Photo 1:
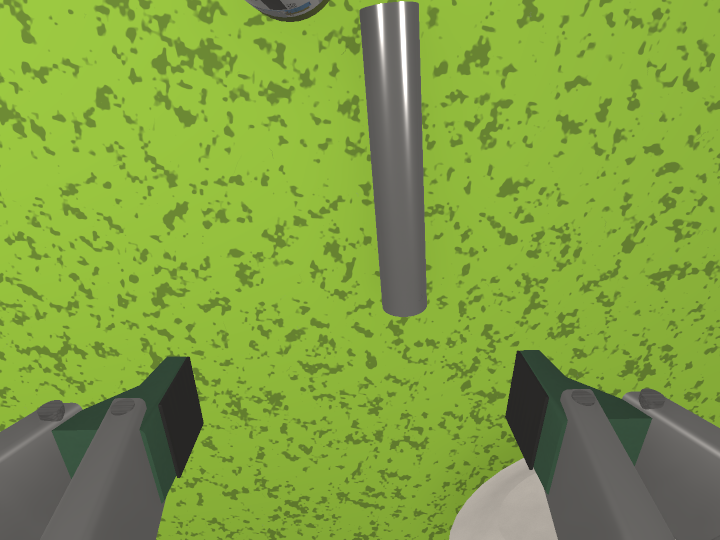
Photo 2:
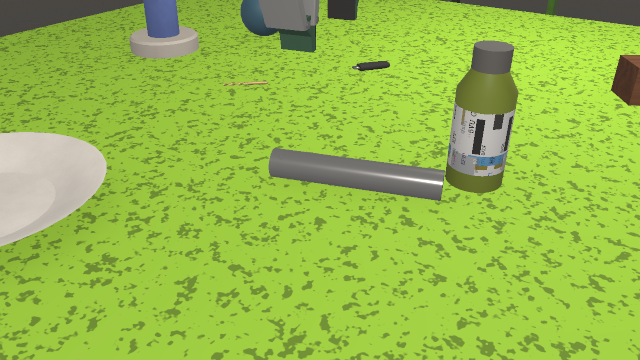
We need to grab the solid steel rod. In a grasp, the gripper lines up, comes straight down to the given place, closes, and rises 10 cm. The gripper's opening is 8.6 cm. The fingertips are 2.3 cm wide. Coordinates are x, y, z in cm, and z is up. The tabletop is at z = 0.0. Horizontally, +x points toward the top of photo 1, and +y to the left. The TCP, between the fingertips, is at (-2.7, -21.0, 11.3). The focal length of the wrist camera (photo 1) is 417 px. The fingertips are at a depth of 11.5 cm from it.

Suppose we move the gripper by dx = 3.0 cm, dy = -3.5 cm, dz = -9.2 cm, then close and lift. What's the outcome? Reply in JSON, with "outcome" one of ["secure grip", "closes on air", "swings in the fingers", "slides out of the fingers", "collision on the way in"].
{"outcome": "slides out of the fingers"}

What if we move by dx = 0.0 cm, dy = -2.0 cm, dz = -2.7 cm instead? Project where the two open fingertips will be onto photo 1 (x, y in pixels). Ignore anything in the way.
(284, 334) and (540, 330)

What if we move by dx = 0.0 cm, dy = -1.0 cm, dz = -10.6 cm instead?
(287, 249) and (456, 246)

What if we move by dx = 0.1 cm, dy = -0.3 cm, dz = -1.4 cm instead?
(223, 355) and (505, 350)
